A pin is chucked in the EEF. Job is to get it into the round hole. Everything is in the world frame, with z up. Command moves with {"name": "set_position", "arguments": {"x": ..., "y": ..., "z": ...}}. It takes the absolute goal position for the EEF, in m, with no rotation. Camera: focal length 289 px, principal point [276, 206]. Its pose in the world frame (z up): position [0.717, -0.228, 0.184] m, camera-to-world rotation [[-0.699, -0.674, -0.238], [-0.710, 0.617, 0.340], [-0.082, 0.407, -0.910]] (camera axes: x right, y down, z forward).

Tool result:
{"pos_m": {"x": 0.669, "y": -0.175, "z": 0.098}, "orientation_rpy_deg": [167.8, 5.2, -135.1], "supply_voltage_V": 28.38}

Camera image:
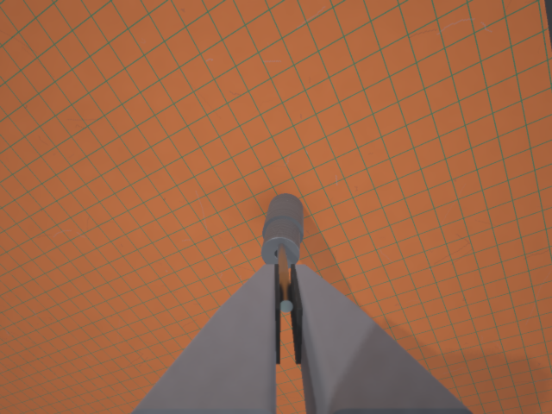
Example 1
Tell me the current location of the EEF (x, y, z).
{"x": 0.669, "y": -0.175, "z": 0.098}

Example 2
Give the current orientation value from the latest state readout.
[167.8, 5.2, -135.1]

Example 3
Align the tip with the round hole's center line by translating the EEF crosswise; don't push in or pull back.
{"name": "set_position", "arguments": {"x": 0.665, "y": -0.171, "z": 0.098}}
